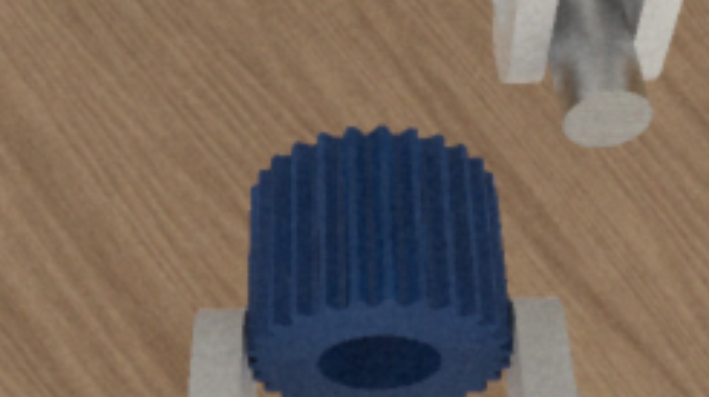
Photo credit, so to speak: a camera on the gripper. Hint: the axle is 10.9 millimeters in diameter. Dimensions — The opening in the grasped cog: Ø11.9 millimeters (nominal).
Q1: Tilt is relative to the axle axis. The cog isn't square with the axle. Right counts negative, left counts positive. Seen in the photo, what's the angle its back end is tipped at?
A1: 3°

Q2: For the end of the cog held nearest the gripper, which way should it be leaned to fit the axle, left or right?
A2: right

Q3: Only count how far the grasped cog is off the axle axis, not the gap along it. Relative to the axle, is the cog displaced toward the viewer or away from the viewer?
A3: Toward the viewer

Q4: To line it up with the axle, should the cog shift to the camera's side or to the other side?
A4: the other side

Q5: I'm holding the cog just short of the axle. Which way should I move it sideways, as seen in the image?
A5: Right.
